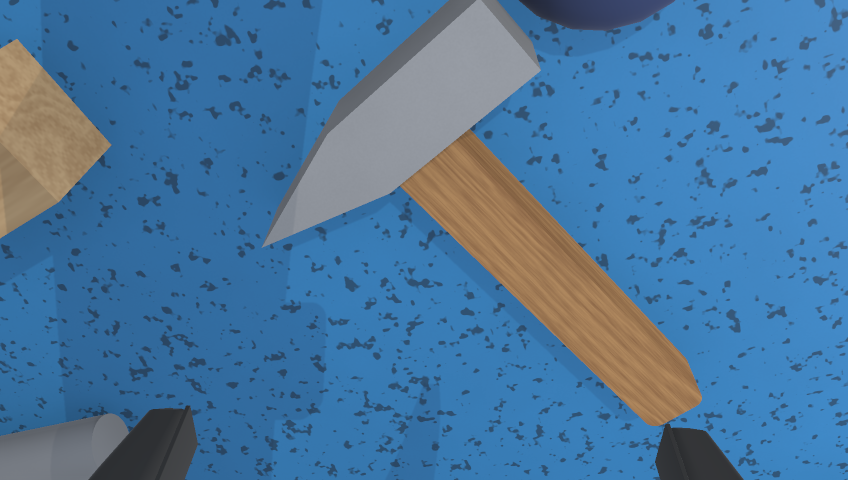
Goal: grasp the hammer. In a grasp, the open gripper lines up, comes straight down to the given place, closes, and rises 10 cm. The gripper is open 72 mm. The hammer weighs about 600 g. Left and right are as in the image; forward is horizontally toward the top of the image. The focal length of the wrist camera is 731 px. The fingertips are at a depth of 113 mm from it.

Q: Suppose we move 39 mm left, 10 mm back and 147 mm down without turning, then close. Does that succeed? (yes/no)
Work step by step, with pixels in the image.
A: Open fingertips: (213, 114) and (429, 121)
Their height above the table: 13 mm
Way in: a finger hits the hammer at (428, 128).
Answer: no
